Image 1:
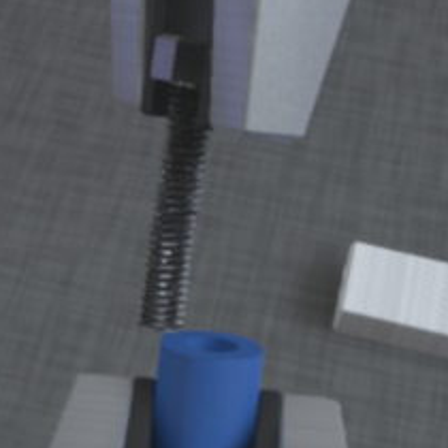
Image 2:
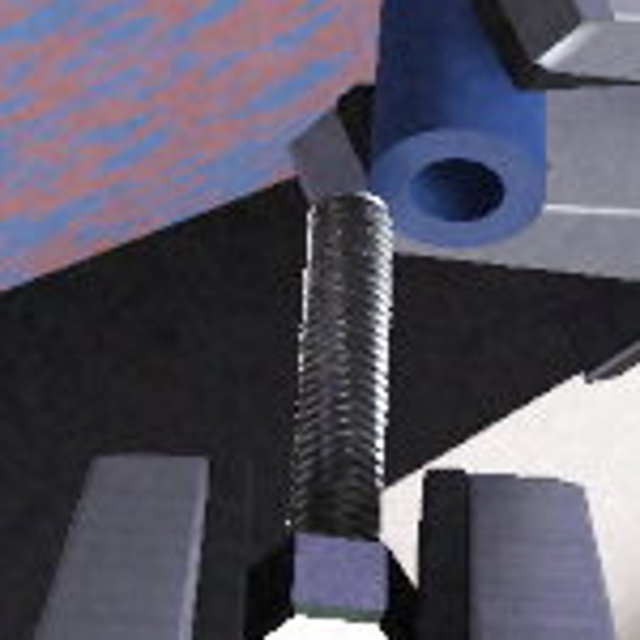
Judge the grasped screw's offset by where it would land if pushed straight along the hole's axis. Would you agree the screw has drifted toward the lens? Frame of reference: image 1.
No

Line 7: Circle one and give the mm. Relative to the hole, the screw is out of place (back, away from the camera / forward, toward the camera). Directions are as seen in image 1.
Back, away from the camera, 4 mm

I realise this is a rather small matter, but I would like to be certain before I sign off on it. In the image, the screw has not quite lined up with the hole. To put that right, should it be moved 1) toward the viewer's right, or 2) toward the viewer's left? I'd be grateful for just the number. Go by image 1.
1

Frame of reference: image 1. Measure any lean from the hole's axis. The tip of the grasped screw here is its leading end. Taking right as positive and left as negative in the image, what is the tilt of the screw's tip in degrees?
-3°

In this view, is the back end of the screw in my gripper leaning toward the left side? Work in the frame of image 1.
No

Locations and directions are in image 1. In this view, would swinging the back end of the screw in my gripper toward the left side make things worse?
No
